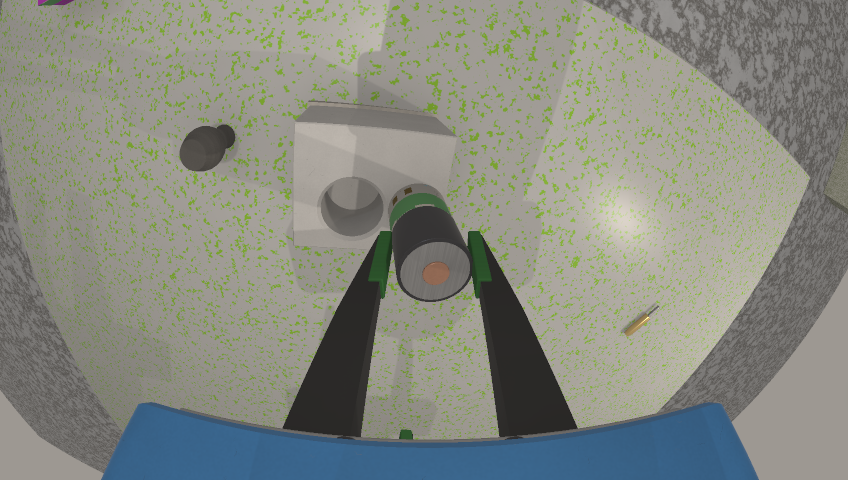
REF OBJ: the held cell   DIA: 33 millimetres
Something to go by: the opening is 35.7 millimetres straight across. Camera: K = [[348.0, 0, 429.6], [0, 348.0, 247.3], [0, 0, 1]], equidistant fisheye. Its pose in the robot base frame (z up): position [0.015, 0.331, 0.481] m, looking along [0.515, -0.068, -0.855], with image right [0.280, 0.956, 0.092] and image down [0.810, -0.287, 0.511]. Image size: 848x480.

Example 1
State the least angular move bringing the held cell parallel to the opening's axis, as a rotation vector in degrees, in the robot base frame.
[-1, 0, 0]
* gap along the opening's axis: 0.5 mm
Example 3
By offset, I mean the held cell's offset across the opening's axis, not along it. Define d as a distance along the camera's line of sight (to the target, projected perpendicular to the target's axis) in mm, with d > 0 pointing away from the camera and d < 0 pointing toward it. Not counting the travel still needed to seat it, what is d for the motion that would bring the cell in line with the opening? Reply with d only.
-6.2
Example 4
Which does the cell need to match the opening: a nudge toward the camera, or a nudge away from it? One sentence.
It needs a nudge toward the camera.
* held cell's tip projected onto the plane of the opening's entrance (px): [416, 209]
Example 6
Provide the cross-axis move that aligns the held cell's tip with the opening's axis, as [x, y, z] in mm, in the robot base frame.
[-13.3, -34.1, 3.3]
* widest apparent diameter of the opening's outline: 63 px
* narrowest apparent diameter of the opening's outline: 57 px
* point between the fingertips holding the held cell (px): [430, 239]
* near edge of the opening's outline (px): [346, 180]
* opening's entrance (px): [352, 210]
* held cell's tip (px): [417, 210]
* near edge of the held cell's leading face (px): [414, 183]
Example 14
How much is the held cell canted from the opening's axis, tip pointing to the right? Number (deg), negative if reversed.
+1
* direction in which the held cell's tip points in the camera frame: [-0.16, -0.52, 0.84]
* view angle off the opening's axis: 25°
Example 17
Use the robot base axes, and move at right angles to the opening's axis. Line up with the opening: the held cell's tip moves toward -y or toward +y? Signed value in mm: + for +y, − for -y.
-34.1
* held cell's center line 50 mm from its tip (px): [431, 258]
